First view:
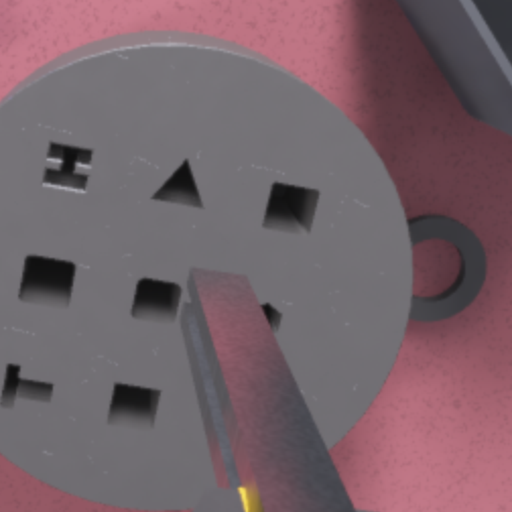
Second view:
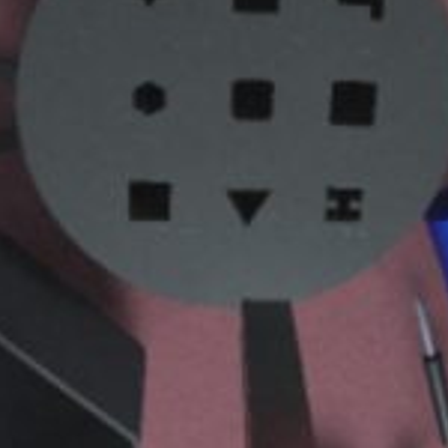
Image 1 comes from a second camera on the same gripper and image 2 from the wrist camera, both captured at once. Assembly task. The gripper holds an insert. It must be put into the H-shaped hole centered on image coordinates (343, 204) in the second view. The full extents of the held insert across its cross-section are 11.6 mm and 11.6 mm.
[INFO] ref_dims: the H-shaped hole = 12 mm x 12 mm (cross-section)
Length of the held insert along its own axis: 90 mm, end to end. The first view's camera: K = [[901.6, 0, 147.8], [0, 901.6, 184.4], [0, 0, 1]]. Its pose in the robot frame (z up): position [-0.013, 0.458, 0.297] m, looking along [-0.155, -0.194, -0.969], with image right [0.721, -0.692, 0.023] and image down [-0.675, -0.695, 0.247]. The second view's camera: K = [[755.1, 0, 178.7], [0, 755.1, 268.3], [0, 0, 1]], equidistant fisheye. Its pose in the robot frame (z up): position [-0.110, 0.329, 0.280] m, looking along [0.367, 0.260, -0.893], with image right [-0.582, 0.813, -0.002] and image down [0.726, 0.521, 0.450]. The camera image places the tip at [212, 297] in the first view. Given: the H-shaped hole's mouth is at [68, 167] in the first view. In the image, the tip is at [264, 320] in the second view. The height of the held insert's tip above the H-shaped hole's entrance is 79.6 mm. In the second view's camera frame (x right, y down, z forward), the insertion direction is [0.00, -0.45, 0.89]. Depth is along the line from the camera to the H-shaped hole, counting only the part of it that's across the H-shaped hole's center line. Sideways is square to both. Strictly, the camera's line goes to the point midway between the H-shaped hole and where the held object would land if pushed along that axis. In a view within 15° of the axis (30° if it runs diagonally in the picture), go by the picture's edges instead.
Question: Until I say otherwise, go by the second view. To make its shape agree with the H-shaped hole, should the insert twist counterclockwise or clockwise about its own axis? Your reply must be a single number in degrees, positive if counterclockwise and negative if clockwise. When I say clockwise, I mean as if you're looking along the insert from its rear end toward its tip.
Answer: -1
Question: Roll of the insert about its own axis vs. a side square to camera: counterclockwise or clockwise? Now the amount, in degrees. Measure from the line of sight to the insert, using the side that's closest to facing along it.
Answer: 9° clockwise
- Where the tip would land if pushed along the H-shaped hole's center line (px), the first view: [187, 195]
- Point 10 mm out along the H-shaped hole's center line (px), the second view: [349, 216]
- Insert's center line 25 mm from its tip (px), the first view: [230, 350]
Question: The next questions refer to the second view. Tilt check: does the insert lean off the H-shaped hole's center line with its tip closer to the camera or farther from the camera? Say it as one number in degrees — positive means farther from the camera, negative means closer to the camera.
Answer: +1
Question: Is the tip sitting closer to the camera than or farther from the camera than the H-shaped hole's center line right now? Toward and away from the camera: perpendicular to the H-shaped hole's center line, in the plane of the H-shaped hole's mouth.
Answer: Closer
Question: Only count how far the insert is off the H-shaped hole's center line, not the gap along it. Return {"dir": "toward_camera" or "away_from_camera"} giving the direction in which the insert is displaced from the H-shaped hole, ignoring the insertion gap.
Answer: {"dir": "toward_camera"}
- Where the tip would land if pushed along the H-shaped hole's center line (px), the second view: [240, 198]
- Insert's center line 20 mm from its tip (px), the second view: [270, 367]
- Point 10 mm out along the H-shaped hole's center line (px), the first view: [65, 175]
